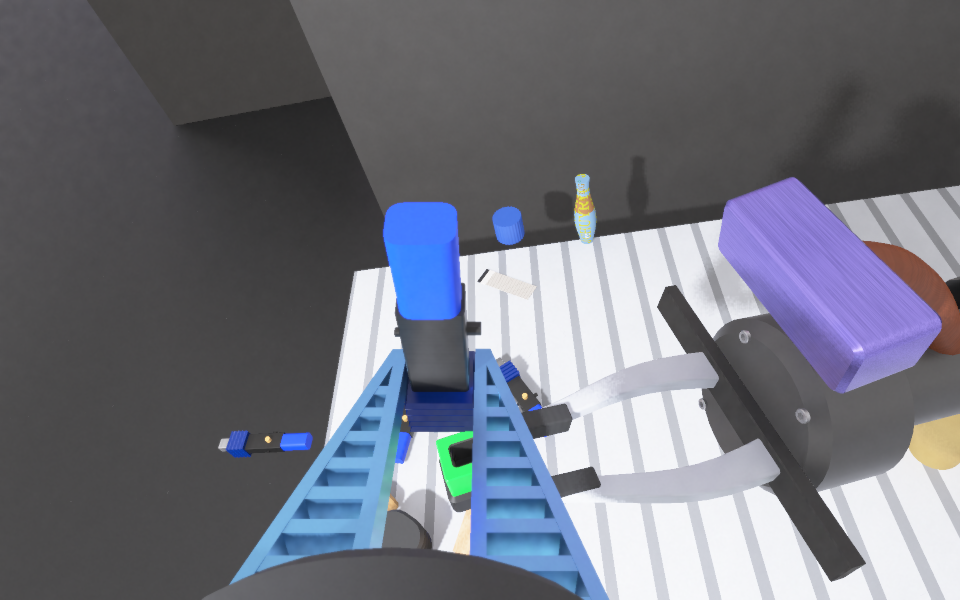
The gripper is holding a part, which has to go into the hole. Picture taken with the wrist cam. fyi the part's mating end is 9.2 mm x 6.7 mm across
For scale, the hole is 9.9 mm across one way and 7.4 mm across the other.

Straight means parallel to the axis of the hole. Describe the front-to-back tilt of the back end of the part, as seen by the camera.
Leaning toward the camera
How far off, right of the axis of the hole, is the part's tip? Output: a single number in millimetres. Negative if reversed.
-2.5
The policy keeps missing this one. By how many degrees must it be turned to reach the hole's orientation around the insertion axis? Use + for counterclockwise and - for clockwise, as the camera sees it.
16°
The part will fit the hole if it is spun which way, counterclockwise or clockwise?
counterclockwise
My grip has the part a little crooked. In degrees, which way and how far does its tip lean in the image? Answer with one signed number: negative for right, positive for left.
5°
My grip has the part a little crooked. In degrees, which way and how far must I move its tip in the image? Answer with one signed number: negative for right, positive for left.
-5°
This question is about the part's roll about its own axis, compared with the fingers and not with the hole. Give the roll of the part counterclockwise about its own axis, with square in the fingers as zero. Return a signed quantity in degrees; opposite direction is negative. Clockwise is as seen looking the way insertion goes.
0
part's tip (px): (446,421)
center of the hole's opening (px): (466,451)
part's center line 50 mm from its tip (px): (433,321)
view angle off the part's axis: 25°
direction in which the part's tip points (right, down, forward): [0.01, 0.60, 0.80]
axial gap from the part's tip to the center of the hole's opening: 20.2 mm
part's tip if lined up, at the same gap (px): (456,420)
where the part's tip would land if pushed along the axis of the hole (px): (458,452)
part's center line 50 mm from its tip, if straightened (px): (407,313)
